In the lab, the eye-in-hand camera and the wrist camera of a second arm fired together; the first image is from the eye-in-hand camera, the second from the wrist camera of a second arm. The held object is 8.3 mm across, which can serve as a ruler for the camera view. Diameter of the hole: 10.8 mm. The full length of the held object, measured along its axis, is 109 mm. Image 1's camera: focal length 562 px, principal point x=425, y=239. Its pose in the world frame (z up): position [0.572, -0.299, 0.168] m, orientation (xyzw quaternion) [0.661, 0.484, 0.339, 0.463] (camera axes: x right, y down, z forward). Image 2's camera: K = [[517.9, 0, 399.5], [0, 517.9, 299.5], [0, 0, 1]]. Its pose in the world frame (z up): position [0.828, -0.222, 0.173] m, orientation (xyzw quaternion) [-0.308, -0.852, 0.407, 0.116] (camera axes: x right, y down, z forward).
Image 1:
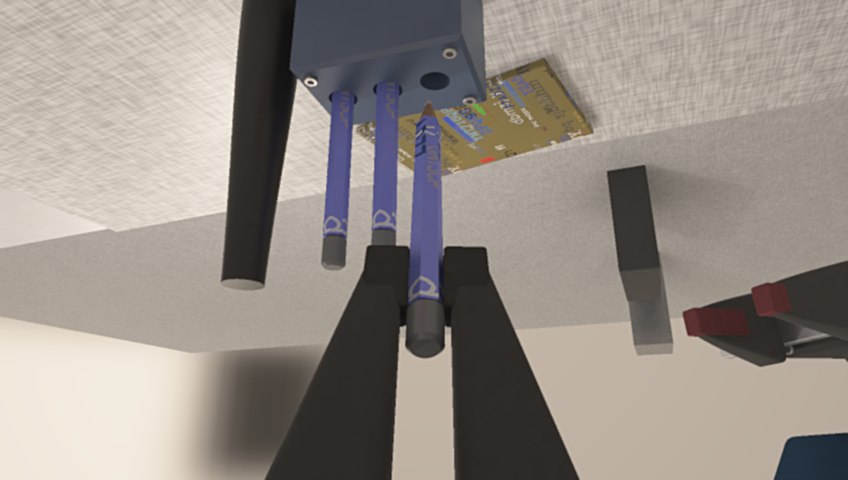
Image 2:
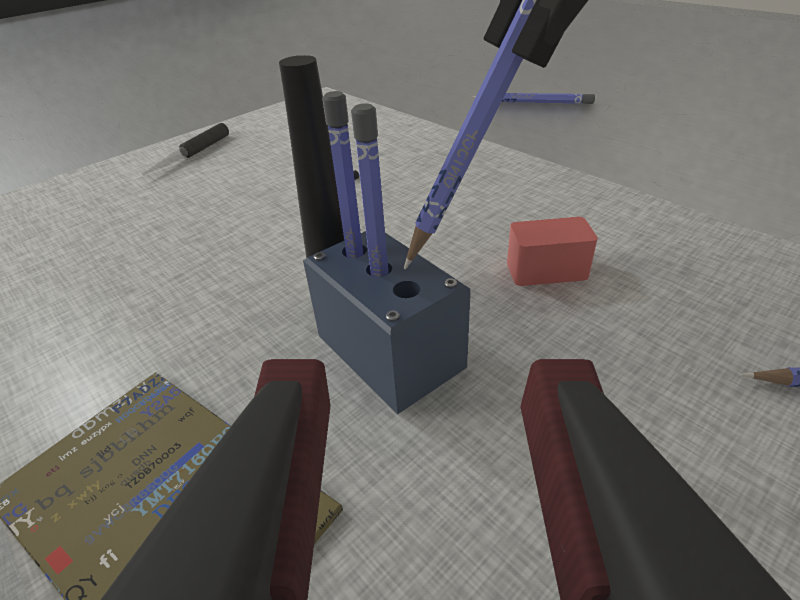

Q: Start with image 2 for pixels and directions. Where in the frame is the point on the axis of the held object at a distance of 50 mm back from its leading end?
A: x=465, y=146
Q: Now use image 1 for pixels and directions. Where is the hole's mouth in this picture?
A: x=434, y=81
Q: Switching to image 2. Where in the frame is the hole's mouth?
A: x=406, y=289
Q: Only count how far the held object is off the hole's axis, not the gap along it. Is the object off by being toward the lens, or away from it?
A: Away from the lens, 2.2 mm.
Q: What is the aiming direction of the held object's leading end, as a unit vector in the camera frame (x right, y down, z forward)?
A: [-0.41, 0.80, 0.43]
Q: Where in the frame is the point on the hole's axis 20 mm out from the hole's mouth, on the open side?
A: x=404, y=246
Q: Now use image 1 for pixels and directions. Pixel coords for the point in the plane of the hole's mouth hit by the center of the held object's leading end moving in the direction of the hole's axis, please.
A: x=428, y=80
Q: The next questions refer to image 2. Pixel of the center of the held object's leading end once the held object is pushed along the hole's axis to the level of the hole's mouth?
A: x=405, y=285
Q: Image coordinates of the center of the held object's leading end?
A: x=404, y=268
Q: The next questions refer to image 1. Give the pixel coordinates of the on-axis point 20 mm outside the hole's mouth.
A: x=435, y=130
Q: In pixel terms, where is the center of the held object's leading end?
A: x=428, y=100
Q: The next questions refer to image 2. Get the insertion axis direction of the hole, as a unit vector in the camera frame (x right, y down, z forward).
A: [0.05, 0.77, 0.64]
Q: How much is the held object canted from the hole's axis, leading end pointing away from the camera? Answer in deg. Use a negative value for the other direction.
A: -11
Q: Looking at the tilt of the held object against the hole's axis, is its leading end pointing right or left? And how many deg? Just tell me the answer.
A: Left, 27°
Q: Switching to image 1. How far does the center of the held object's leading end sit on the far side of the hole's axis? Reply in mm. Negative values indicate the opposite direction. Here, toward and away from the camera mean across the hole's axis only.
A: -0.5
